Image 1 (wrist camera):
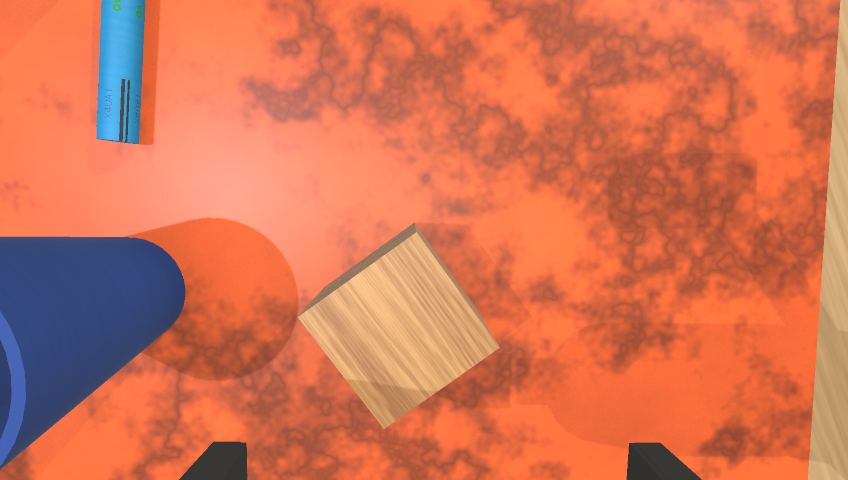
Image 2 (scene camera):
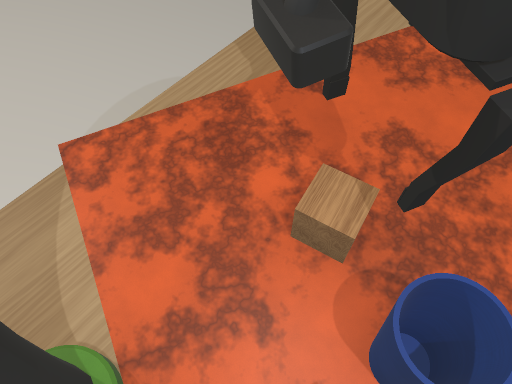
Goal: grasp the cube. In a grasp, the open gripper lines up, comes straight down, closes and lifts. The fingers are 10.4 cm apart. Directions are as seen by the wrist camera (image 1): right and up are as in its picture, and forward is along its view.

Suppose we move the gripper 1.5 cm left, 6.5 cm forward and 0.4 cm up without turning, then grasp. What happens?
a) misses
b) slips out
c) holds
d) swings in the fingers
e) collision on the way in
b

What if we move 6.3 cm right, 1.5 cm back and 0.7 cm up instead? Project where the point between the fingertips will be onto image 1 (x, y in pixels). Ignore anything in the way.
(704, 475)

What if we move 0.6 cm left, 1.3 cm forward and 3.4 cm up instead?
(419, 336)

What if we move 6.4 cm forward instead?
(434, 393)

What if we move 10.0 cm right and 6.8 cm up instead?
(805, 222)

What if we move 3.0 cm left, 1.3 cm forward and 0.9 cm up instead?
(339, 418)

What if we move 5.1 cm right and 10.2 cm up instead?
(624, 97)
